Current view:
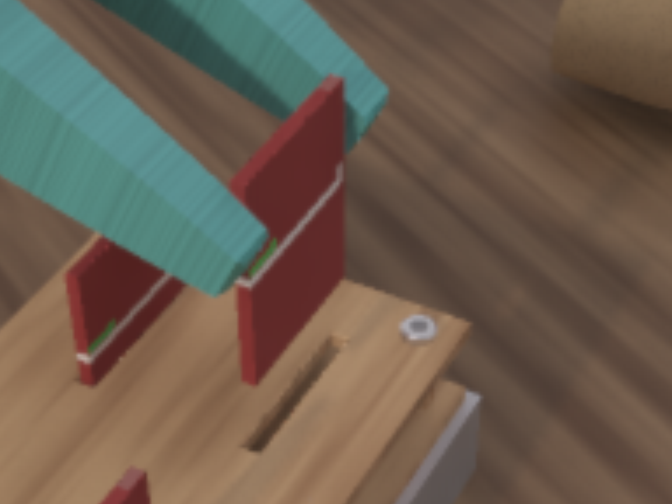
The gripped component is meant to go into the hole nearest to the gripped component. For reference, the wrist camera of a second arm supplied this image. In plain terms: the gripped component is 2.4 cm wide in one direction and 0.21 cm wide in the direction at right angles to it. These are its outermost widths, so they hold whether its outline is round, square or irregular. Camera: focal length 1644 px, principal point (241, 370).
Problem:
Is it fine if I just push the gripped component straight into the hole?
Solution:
Yes. It's lined up and straight, so slide it straight in.

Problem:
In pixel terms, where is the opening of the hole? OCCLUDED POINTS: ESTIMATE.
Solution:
(296, 390)

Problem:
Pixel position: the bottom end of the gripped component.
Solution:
(295, 328)

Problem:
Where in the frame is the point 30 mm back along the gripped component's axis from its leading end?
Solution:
(289, 140)

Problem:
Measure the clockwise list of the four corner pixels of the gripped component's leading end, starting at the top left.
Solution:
(331, 272), (345, 277), (256, 388), (241, 382)

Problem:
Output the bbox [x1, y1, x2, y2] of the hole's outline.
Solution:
[241, 332, 347, 452]

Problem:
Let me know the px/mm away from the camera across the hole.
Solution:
5.2

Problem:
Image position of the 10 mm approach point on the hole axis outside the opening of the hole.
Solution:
(294, 336)

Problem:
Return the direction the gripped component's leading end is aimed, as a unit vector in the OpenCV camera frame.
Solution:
[0.05, 0.72, 0.69]

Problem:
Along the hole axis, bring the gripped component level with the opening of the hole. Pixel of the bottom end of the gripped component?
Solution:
(296, 389)
